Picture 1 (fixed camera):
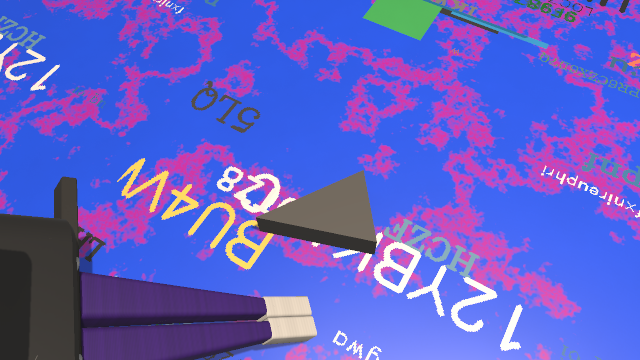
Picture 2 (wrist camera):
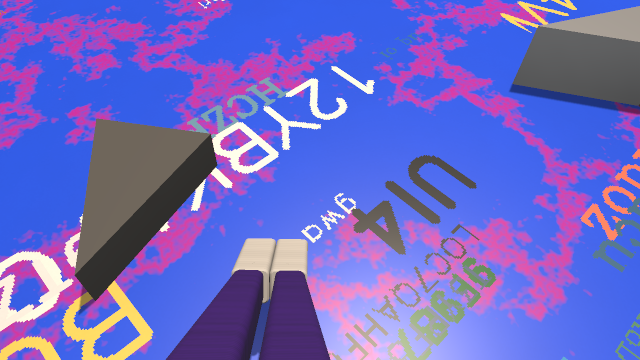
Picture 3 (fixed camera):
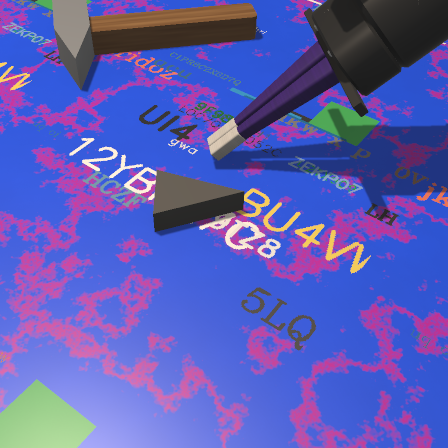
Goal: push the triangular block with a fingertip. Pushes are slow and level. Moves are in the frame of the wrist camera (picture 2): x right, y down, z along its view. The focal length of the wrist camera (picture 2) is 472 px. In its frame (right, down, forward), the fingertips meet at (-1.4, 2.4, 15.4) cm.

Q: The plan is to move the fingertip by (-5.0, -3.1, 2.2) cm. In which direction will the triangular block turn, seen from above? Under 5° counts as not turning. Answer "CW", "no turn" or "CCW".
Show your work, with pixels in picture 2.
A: The push goes from (276, 253) to (147, 161).
In picture 2, it goes mostly left.
The center of mass is at (138, 184).
The push's line passes above the center of mass.
Pushing left, above the center of mass, turns it counterclockwise.
Answer: CCW
